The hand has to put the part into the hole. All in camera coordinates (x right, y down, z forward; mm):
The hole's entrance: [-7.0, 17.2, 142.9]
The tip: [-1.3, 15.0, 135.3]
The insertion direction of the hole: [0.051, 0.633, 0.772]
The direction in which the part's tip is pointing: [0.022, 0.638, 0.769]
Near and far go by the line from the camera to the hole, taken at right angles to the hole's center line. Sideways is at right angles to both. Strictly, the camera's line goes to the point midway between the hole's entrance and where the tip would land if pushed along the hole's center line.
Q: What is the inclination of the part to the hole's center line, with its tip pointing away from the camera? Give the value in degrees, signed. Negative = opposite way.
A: -0.1
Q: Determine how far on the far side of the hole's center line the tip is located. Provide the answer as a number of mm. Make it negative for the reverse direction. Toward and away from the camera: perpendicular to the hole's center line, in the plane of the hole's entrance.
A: -4
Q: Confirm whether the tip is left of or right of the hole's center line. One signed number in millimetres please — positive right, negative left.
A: 6
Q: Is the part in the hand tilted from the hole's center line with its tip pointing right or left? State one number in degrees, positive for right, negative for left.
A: -1.7
